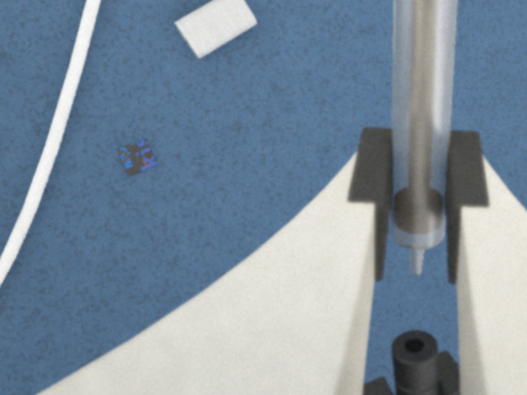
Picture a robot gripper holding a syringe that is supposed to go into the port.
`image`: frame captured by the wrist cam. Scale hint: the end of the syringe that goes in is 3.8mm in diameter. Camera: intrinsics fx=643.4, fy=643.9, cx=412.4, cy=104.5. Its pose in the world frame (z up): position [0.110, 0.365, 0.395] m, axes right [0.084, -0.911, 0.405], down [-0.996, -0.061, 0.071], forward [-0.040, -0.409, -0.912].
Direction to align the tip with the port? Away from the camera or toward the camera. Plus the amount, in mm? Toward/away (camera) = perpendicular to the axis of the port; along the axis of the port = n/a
0 mm
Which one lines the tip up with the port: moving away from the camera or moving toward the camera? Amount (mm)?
0 mm
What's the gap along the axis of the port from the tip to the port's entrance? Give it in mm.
24 mm
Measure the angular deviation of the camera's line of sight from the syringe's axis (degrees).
51°
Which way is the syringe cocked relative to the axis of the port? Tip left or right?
left
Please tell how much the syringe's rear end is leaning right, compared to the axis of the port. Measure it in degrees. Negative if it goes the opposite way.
5
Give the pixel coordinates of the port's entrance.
(414, 345)
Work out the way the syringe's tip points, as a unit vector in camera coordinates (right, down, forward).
[-0.03, 0.91, 0.41]
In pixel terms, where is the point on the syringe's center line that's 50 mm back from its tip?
(422, 89)
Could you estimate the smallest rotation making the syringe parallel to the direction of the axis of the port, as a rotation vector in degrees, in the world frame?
[-2, 3, 4]
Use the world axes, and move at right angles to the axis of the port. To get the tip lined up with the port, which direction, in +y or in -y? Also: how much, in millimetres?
+y, 2 mm
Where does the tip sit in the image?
(415, 270)
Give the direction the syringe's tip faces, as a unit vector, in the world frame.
[-0.93, -0.20, -0.32]
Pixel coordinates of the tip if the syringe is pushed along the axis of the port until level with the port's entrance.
(421, 344)
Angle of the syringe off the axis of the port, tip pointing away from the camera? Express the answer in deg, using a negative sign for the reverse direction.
2
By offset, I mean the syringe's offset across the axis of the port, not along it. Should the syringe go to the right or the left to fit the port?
It should go to the left.
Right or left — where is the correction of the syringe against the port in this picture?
Left
